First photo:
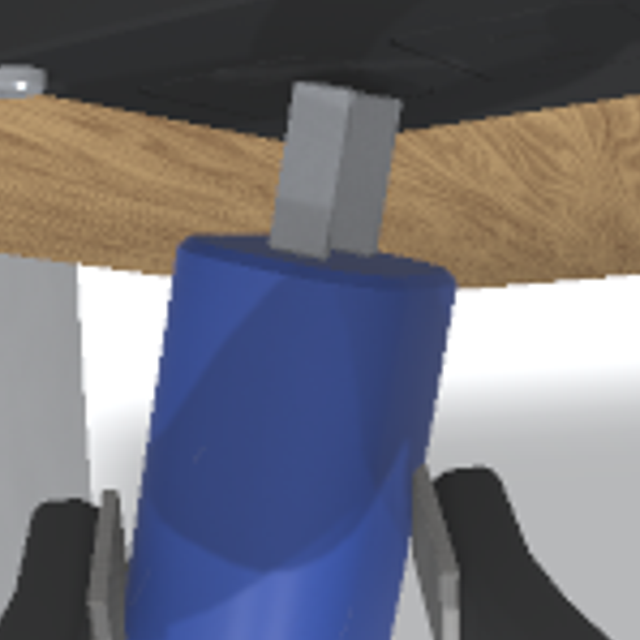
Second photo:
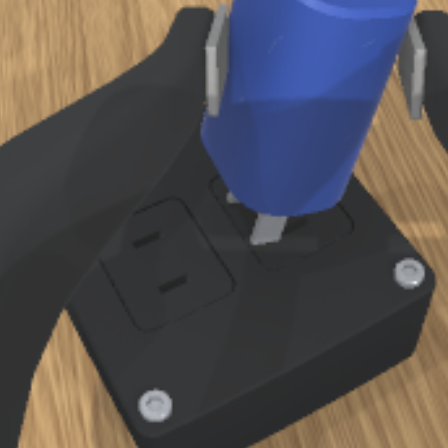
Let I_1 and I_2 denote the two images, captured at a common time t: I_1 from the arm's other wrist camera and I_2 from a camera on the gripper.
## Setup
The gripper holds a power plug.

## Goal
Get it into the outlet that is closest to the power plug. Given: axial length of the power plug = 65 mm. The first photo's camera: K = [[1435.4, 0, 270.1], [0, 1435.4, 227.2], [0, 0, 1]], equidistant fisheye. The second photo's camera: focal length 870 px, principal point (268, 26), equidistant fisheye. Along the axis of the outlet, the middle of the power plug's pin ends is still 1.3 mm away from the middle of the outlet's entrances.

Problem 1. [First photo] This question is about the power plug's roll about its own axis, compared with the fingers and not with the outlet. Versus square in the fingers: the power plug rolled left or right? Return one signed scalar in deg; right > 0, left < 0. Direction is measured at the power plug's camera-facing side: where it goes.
-28
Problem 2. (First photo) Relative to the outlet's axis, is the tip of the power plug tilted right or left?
right
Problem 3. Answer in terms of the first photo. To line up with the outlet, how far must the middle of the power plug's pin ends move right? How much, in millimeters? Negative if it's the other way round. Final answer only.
-6
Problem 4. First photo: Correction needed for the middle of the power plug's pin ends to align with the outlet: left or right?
left
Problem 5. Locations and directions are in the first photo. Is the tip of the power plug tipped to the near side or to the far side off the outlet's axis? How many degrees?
10° to the near side
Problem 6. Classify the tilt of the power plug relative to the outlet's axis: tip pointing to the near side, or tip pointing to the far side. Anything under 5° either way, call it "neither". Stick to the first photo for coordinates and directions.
near side
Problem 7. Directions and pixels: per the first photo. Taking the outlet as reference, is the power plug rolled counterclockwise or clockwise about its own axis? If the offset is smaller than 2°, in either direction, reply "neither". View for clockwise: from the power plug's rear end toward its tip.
clockwise
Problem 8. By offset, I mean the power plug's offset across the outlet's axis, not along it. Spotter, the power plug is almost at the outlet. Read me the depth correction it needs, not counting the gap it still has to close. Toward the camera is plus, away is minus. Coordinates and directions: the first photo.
-5 mm
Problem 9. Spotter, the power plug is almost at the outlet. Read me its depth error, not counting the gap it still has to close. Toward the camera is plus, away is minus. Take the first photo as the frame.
+5 mm
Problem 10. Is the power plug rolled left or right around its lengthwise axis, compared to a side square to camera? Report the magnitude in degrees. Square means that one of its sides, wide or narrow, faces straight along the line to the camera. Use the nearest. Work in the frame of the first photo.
23° left
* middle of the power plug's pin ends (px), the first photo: (350, 89)
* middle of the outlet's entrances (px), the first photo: (291, 90)
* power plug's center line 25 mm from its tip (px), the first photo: (311, 322)
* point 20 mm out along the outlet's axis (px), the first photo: (303, 274)
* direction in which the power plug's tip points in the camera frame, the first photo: [0.16, -0.98, -0.08]
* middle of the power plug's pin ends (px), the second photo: (252, 220)
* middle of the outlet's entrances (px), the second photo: (280, 205)
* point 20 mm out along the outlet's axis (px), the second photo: (281, 148)
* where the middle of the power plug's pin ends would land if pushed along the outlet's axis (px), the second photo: (252, 223)
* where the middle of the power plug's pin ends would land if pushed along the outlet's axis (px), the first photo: (349, 77)
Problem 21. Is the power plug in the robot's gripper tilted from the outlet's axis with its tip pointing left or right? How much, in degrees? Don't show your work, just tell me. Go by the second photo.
13° left
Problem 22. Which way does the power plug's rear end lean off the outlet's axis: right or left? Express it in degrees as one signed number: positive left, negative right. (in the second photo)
-13
